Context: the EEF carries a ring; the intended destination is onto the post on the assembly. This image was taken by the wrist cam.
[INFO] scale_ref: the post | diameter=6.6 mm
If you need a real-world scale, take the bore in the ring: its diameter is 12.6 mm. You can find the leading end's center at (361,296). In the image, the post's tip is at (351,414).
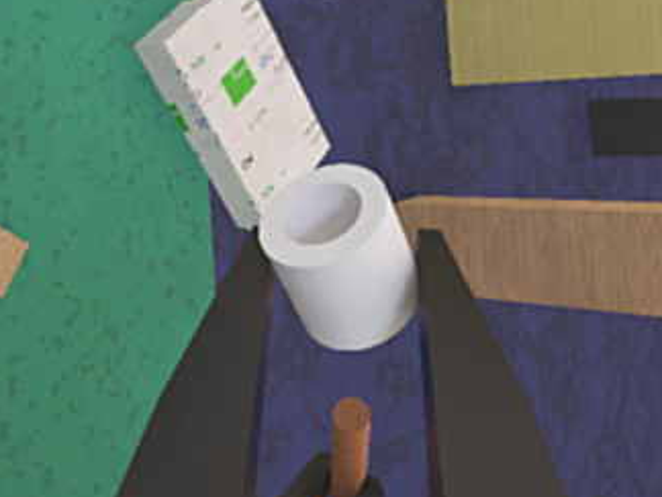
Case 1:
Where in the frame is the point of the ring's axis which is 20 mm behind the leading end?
(322,212)

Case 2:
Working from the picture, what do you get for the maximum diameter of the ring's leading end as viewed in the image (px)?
125 px

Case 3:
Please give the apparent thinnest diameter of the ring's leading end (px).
95 px

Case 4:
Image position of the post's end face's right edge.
(370,416)

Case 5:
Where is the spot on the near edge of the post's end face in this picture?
(350,432)

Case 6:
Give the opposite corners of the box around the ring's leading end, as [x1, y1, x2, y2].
[303, 248, 421, 350]

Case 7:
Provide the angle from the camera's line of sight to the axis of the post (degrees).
32°

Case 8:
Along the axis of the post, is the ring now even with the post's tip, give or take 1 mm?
no

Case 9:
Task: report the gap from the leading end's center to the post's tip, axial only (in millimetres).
25.5 mm

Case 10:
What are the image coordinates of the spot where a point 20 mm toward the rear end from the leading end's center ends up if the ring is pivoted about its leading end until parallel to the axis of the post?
(366,209)

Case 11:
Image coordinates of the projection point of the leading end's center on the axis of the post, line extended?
(357,321)

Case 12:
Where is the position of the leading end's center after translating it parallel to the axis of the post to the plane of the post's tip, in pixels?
(355,389)

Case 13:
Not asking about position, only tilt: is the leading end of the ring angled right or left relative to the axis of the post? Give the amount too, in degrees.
right, 19°

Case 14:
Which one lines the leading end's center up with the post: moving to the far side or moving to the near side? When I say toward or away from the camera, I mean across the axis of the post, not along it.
near side
